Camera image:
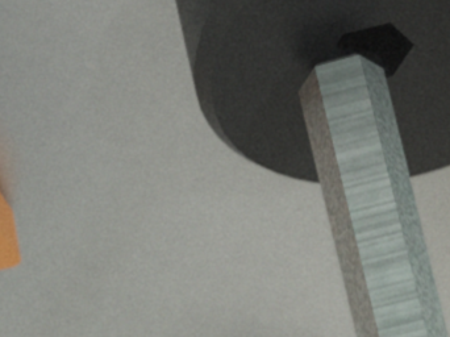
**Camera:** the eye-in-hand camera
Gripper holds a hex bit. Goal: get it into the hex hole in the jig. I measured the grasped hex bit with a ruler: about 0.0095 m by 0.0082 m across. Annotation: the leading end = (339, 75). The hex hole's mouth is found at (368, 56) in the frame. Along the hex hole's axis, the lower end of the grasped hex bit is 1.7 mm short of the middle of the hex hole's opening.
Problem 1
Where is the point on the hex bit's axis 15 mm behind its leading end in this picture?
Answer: (371, 208)
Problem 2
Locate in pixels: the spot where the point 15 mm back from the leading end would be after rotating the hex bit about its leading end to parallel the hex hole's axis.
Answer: (371, 199)
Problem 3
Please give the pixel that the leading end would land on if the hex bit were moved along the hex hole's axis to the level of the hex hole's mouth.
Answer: (335, 61)
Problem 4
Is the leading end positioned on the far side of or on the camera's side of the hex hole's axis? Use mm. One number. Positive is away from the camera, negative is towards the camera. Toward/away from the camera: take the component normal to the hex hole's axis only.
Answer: -1
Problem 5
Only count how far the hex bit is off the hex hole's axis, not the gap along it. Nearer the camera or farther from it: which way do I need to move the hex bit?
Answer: Farther from it.
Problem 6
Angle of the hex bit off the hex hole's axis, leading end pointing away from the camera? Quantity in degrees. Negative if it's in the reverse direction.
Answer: -8
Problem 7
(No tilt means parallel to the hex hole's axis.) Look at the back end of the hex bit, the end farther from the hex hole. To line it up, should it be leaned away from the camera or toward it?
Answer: Toward it
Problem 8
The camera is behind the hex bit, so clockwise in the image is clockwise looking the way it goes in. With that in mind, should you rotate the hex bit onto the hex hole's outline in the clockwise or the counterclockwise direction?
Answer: Rotate it in the clockwise direction.
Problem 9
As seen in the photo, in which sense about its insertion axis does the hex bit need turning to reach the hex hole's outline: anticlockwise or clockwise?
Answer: clockwise
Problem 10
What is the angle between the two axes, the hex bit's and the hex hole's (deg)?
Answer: 8
